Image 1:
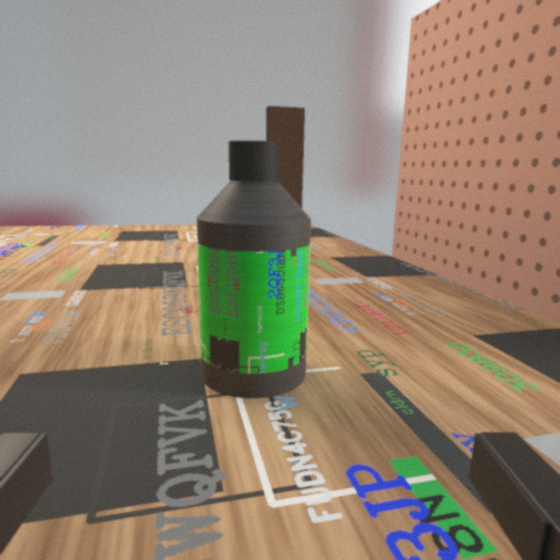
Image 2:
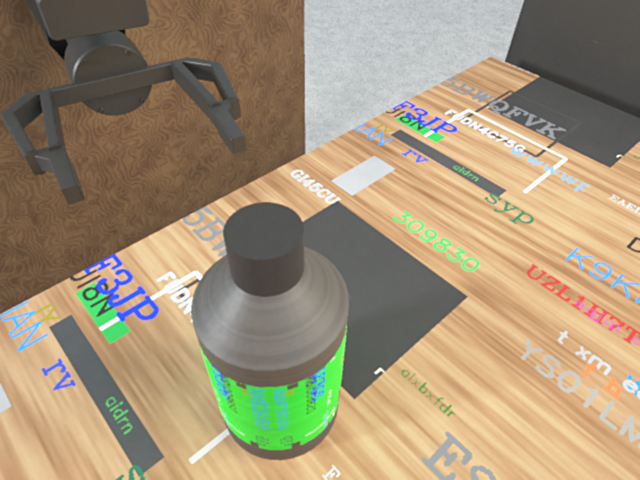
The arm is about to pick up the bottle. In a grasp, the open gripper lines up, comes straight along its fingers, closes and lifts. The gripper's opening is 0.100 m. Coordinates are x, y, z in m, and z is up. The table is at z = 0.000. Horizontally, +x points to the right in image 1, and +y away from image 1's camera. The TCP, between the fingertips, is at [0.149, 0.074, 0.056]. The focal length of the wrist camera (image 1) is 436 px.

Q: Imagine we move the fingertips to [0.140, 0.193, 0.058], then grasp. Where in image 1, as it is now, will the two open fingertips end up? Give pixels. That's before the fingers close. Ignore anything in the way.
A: [153, 300] and [353, 302]

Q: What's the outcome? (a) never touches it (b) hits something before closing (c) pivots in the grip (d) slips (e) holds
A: a
